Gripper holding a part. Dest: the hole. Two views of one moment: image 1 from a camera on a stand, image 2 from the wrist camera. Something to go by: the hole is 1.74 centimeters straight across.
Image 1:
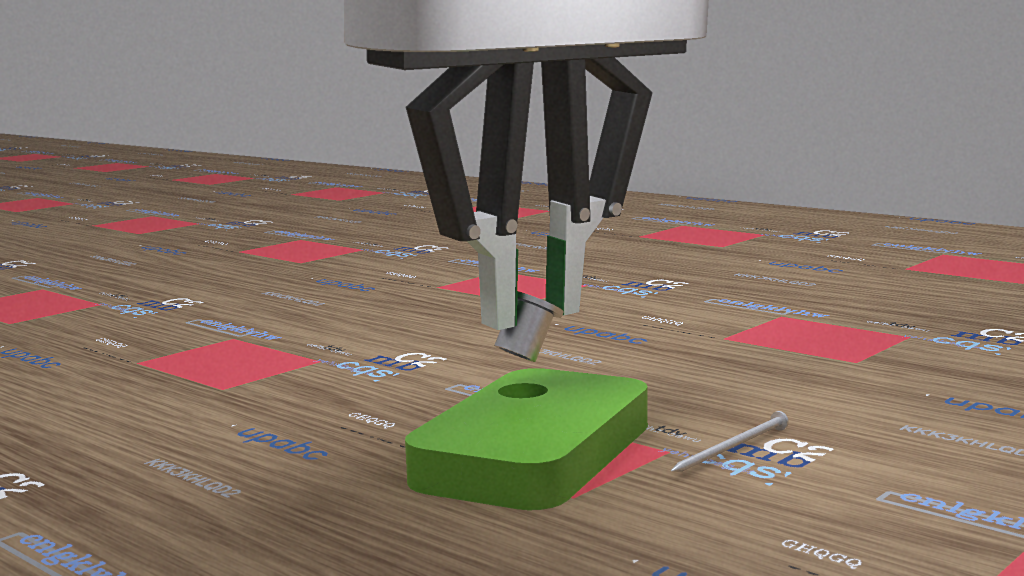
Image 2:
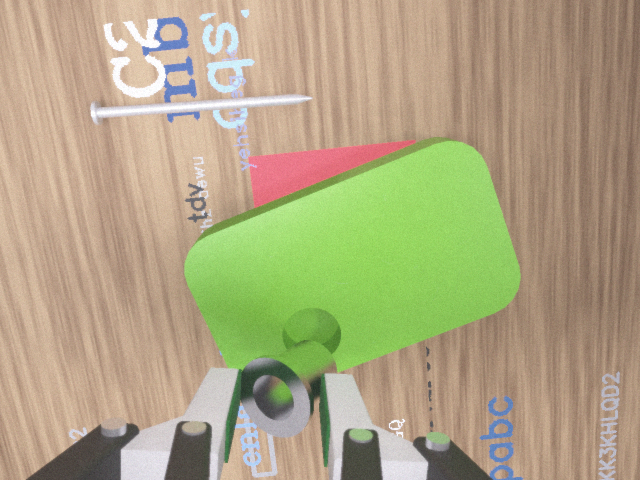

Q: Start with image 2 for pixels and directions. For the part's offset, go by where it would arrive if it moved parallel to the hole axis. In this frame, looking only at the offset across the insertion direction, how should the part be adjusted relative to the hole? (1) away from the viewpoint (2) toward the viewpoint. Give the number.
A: 2
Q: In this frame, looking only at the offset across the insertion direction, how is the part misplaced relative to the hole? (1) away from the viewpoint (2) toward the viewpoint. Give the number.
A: 1
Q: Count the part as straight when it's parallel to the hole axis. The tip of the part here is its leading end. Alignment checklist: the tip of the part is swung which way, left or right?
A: right
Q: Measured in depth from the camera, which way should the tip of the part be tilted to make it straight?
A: Toward the camera
